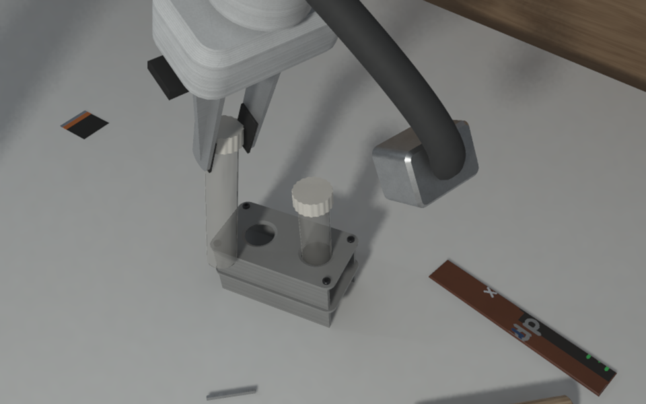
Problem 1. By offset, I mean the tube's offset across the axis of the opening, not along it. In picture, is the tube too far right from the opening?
No
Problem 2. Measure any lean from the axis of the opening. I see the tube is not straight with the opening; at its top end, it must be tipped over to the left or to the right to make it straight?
It must be tipped to the left.
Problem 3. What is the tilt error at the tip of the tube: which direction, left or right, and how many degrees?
Left, 9°
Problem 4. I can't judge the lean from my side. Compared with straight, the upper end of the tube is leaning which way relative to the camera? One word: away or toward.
away
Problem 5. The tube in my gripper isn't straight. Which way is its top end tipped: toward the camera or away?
Away from the camera.
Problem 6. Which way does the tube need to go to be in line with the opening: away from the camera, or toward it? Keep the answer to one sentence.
It needs to go away from the camera.
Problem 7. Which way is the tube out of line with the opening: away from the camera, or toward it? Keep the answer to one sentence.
It is out of line toward the camera.
